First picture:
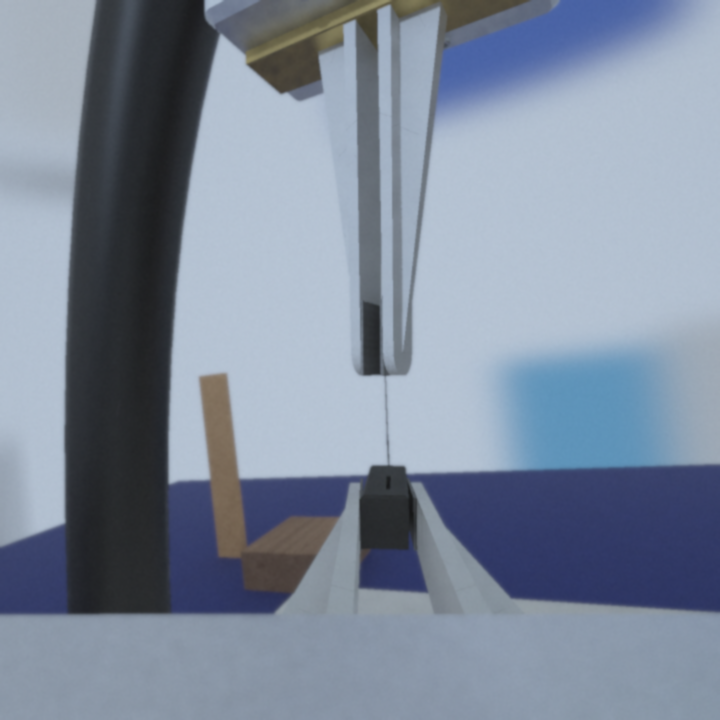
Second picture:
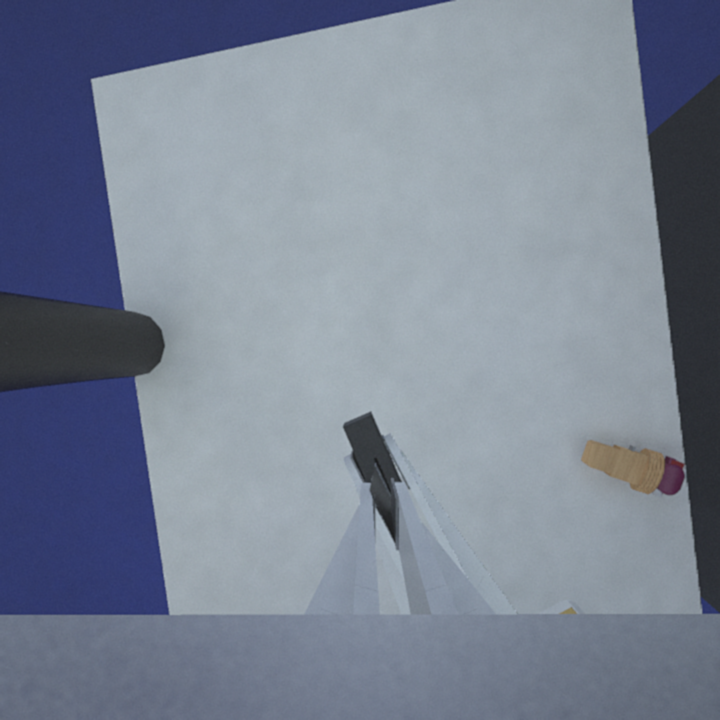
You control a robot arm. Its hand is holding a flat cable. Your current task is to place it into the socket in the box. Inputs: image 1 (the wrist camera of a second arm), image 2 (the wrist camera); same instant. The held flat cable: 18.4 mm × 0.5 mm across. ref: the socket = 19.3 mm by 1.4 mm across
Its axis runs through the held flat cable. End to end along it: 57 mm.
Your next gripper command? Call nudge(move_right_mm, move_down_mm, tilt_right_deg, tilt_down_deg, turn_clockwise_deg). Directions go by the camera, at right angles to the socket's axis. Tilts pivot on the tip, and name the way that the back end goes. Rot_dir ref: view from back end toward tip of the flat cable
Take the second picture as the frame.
nudge(0.0, 0.0, 3, 3, 2)
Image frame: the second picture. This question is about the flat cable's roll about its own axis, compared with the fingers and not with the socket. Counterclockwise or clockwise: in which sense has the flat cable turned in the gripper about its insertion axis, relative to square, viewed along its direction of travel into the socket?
Counterclockwise
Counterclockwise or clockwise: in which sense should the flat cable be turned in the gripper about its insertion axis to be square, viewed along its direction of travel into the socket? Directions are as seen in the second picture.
Clockwise
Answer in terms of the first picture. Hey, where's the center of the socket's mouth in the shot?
(388, 481)
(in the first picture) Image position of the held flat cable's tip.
(388, 462)
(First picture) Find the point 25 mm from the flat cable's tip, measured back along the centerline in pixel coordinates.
(385, 390)
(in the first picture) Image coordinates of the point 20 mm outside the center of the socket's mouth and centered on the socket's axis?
(387, 424)
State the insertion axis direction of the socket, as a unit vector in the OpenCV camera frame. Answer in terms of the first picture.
[0.01, 1.00, -0.03]
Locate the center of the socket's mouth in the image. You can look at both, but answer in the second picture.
(383, 477)
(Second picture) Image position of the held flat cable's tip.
(384, 480)
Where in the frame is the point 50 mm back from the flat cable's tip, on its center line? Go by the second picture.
(382, 510)
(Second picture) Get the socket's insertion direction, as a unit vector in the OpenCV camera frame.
[0.01, 0.01, 1.00]
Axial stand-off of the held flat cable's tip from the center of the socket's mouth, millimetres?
6.8 mm
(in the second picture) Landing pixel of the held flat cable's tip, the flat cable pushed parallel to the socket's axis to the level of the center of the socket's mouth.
(383, 476)
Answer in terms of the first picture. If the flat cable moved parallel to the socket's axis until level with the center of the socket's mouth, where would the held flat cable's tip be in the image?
(388, 481)
